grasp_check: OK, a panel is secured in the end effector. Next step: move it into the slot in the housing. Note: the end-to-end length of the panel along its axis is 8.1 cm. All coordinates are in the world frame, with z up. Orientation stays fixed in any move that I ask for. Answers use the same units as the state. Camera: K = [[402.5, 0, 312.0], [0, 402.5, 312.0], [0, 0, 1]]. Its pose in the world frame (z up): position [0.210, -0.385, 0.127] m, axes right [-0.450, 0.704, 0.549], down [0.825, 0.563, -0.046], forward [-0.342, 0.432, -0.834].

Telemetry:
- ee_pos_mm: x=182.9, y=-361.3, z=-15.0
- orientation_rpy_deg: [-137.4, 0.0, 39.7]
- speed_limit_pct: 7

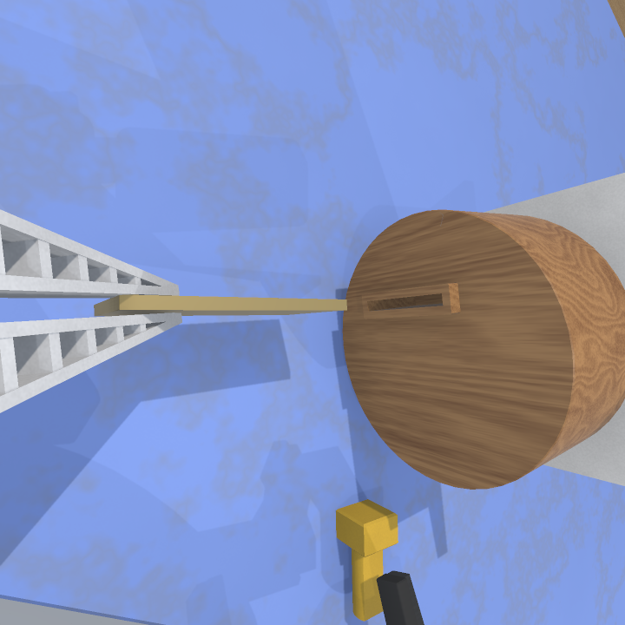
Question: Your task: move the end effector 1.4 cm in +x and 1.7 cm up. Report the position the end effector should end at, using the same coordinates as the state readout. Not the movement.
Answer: x=196.9, y=-361.3, z=2.0

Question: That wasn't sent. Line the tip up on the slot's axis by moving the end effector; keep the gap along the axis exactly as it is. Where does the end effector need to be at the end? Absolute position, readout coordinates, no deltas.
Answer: x=184.3, y=-360.1, z=7.4
